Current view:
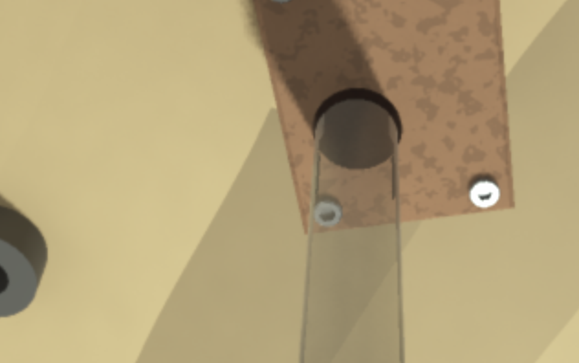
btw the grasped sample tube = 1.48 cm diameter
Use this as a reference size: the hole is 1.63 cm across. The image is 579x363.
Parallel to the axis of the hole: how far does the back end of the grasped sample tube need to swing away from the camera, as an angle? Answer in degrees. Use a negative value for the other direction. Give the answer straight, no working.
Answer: 0.0
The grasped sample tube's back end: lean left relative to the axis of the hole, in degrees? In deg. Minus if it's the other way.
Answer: 0.0
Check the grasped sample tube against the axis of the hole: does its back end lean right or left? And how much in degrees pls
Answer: 0.0 degrees
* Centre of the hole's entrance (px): [357, 129]
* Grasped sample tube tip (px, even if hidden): [356, 135]
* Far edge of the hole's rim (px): [356, 169]
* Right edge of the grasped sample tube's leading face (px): [393, 136]
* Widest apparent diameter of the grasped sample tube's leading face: 74 px
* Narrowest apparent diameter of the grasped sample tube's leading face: 67 px
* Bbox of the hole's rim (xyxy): [312, 87, 402, 169]
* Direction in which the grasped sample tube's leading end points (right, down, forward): [0.00, -0.69, 0.73]
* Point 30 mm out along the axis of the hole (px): [355, 220]
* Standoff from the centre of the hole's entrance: 0.20 cm
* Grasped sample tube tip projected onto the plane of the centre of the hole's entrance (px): [356, 129]
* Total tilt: 0.0 degrees
